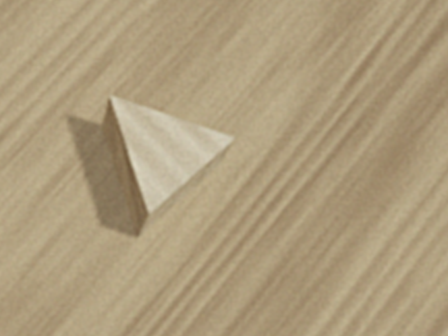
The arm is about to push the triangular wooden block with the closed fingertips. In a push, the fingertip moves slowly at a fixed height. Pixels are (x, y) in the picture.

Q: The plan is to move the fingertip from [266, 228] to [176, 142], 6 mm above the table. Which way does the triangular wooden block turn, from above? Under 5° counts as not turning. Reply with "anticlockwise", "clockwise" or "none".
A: anticlockwise
